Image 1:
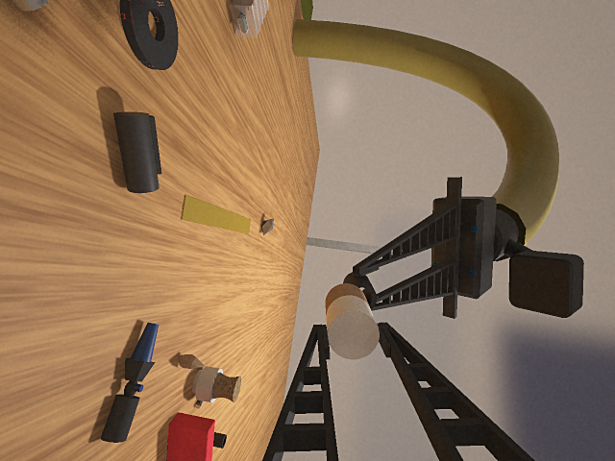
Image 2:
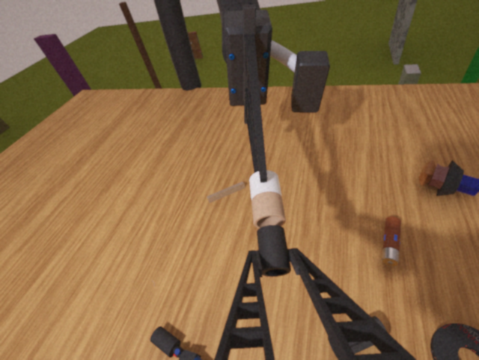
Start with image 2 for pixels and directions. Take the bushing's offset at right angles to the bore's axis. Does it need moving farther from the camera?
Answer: Yes.

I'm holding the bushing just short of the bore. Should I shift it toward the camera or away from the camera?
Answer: I should shift it away from the camera.
